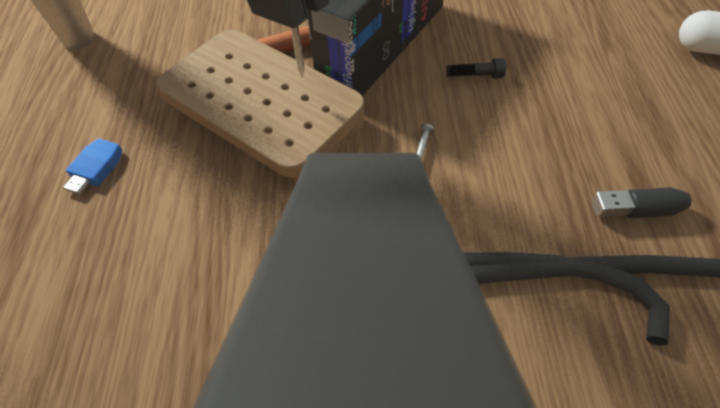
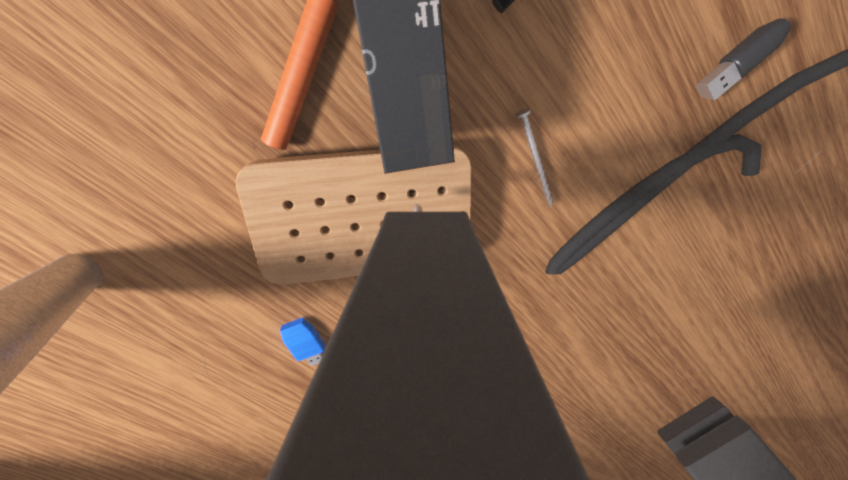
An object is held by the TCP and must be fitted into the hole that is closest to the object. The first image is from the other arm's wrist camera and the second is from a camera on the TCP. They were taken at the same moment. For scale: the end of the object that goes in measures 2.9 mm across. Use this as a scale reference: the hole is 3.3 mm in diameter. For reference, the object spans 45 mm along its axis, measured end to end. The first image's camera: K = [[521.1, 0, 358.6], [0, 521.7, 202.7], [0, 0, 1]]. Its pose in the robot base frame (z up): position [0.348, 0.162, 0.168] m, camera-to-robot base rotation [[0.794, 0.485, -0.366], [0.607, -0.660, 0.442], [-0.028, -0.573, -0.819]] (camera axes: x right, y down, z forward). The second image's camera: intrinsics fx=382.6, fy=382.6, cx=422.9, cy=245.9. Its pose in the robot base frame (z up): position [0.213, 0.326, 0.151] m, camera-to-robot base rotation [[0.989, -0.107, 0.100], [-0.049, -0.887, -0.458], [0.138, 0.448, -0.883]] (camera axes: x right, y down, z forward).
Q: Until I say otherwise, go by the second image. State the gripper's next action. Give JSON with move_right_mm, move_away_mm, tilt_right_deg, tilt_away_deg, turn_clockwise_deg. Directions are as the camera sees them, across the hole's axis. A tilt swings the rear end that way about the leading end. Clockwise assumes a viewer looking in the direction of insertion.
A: {"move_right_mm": 0.0, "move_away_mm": 0.0, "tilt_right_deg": 0, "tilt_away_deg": 0, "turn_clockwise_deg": 0}
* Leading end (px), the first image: [302, 77]
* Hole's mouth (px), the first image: [305, 97]
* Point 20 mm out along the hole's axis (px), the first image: [299, 60]
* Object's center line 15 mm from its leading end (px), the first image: [297, 47]
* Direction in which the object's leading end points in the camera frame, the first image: [0.03, 0.58, 0.81]
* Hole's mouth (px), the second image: [412, 193]
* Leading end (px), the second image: [416, 204]
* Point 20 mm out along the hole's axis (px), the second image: [419, 213]
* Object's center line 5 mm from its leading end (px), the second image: [417, 209]
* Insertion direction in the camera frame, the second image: [-0.14, -0.45, 0.88]
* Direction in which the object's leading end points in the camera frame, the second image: [-0.13, -0.44, 0.89]
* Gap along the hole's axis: 11.3 mm
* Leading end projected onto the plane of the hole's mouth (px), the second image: [412, 193]
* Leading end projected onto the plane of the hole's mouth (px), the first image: [305, 97]
